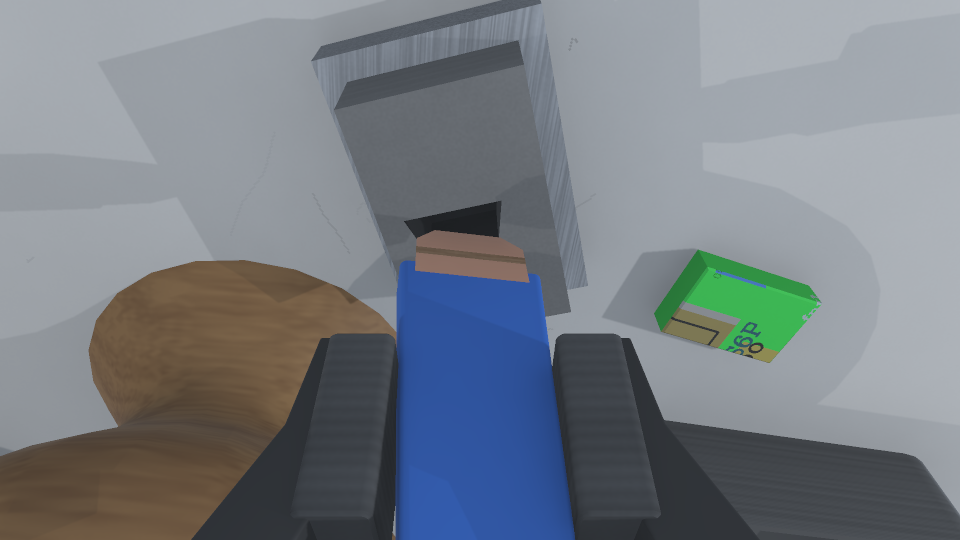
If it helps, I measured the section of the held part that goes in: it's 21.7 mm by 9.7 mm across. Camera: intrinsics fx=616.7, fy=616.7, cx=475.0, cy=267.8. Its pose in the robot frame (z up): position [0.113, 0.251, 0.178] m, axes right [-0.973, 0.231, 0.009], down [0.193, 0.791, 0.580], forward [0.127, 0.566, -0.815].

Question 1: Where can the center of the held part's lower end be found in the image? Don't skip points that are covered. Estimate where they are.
(465, 246)
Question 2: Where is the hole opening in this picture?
(457, 230)
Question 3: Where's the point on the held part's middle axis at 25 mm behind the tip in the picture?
(470, 321)
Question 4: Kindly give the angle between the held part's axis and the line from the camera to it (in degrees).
33 degrees
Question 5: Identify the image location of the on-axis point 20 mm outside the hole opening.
(456, 282)
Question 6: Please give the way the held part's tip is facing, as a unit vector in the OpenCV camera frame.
[-0.05, -0.57, 0.82]
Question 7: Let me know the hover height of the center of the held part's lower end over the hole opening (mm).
9 mm
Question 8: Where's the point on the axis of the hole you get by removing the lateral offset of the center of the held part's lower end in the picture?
(457, 252)
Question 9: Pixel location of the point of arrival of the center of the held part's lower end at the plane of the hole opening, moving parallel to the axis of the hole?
(465, 224)
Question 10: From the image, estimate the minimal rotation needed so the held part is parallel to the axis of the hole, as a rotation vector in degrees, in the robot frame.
[0, 2, 0]
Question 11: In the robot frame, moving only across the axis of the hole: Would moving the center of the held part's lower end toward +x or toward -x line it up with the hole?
+x
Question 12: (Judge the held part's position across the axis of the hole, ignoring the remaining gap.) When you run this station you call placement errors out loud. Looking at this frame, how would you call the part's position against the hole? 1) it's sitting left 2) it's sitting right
2
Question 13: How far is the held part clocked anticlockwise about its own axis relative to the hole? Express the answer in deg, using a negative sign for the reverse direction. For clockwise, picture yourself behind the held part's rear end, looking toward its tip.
-23
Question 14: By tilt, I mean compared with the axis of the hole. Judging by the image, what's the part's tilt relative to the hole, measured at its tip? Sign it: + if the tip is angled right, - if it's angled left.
-2°
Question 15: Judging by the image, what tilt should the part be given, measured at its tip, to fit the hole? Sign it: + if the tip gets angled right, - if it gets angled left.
2°
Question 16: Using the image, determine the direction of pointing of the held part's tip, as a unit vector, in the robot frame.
[0.04, 0.00, -1.00]
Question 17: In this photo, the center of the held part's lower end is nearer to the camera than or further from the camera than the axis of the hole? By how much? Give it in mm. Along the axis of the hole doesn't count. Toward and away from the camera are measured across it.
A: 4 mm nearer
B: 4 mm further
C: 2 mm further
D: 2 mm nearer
D
